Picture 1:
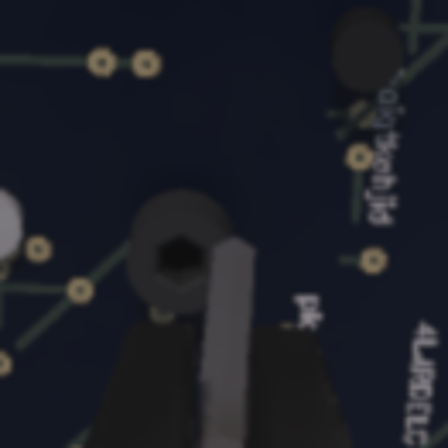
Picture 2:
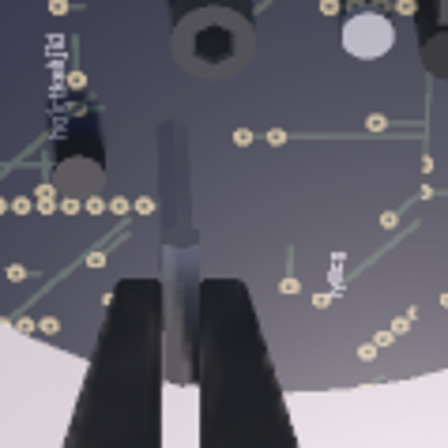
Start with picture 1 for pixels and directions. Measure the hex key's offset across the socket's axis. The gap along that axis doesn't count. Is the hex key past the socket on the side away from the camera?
No

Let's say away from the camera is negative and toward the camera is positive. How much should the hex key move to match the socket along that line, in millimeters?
-4 mm

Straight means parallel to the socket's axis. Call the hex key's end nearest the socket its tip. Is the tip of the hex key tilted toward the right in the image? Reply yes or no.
yes

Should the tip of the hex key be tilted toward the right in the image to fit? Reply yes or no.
no

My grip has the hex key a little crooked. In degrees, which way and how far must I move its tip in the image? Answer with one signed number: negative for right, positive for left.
2°

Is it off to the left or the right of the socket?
right
